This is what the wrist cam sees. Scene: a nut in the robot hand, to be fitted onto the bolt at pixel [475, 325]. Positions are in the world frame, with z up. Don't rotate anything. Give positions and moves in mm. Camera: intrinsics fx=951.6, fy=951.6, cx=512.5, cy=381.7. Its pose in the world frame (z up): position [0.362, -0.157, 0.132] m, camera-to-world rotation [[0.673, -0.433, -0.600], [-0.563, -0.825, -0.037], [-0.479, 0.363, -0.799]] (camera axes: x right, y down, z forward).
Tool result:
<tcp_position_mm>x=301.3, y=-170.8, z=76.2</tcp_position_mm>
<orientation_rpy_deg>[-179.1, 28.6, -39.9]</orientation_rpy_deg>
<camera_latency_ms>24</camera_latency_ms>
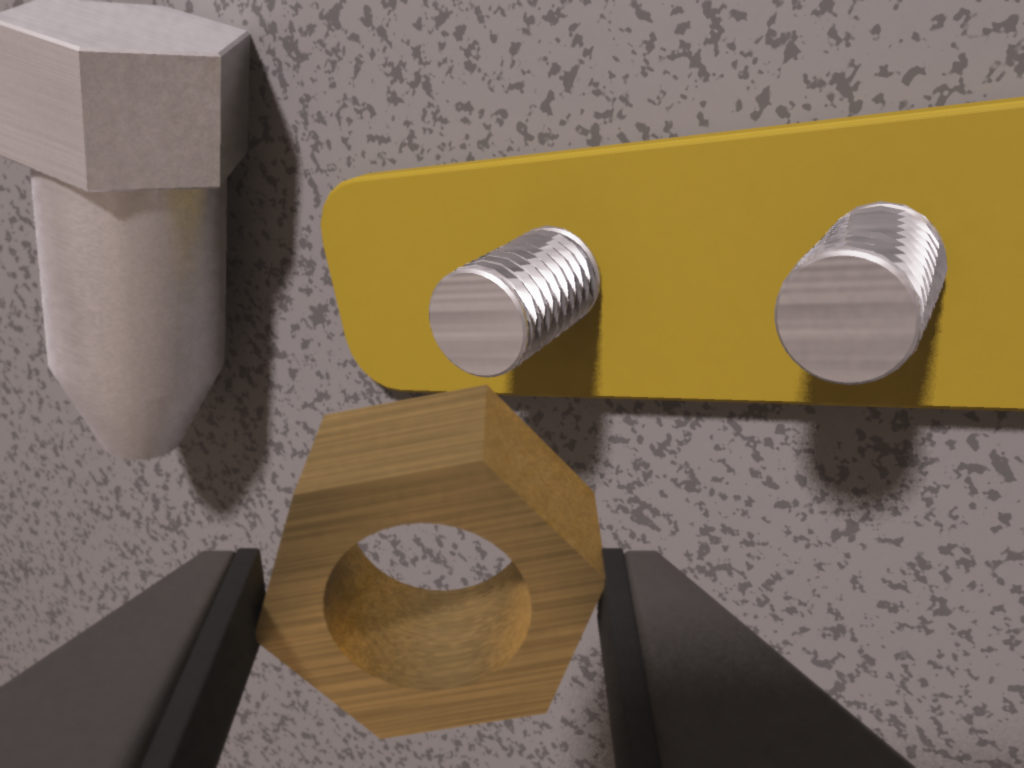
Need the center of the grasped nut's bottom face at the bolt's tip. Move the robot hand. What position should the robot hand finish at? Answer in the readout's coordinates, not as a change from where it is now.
x=288.7, y=-156.4, z=37.6
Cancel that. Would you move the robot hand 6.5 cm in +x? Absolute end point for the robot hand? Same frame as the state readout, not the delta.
x=366.3, y=-170.8, z=76.2
